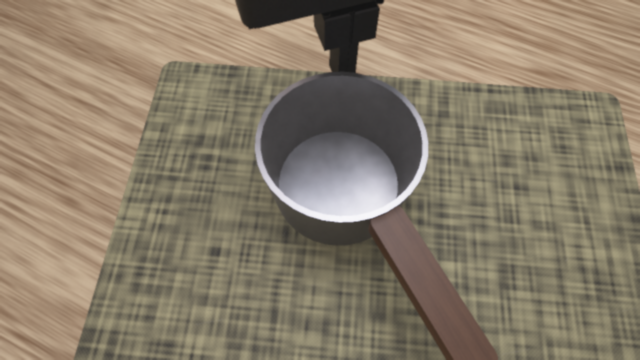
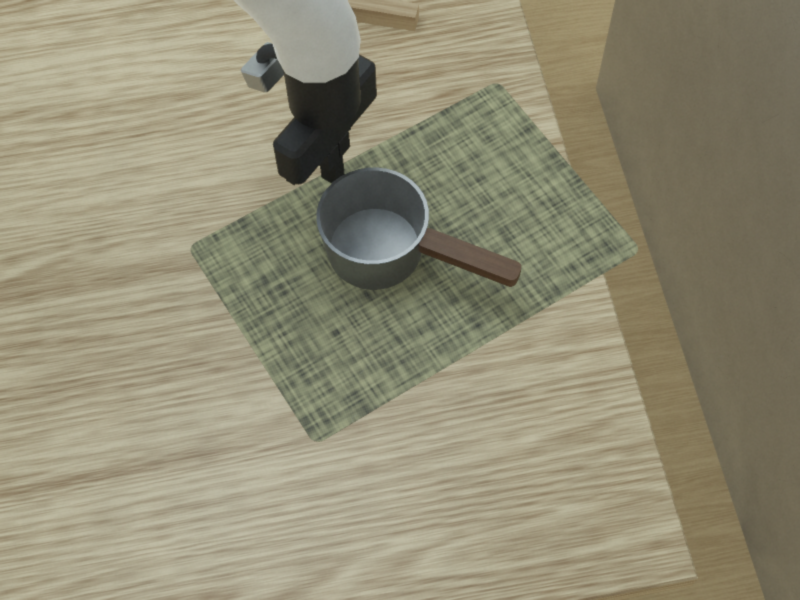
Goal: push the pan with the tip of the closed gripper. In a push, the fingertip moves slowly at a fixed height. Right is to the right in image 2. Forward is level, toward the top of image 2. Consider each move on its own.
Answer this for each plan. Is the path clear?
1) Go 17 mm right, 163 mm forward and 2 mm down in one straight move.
Yes
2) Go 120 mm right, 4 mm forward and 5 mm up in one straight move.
No
